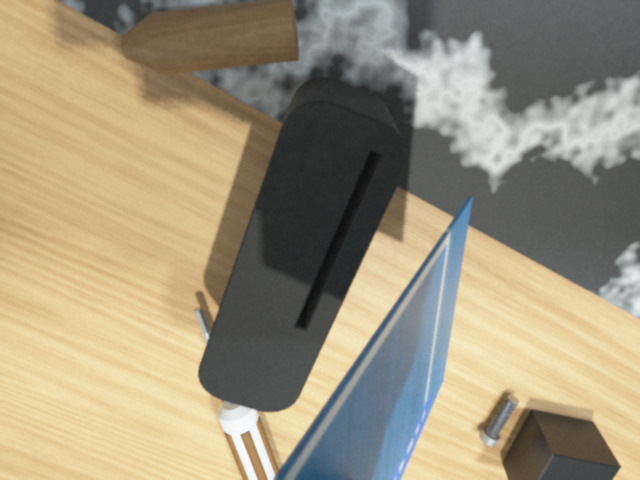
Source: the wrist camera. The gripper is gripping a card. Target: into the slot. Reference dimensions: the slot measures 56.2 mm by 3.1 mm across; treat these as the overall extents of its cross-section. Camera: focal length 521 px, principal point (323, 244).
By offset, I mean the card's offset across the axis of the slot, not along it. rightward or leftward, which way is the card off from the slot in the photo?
rightward

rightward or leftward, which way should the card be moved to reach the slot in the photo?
leftward

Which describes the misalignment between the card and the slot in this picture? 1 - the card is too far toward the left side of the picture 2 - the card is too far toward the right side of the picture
2

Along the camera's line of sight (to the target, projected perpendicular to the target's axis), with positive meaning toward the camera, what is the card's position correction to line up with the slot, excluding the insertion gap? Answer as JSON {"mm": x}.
{"mm": 13.7}

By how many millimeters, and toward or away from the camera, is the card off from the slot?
13.7 mm away from the camera.

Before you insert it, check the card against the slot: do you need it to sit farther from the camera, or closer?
Closer

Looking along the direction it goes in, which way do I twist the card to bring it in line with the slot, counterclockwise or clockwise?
Twist it 19° clockwise.

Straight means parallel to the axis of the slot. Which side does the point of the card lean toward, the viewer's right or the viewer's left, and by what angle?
The viewer's right, 25°

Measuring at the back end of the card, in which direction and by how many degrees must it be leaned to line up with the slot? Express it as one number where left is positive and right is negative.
-25°

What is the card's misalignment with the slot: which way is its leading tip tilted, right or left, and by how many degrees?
Right, 25 degrees
